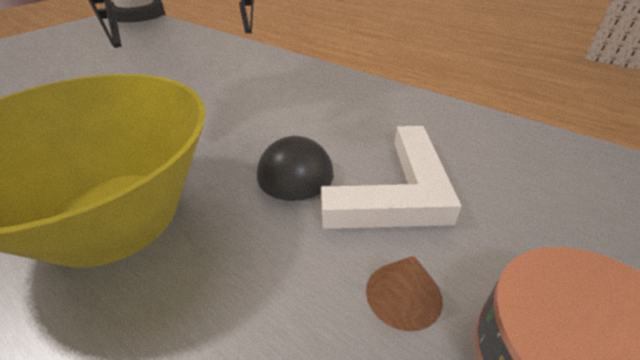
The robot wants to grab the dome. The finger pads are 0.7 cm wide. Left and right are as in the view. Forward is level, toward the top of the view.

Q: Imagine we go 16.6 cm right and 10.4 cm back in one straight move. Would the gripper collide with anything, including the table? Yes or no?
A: No
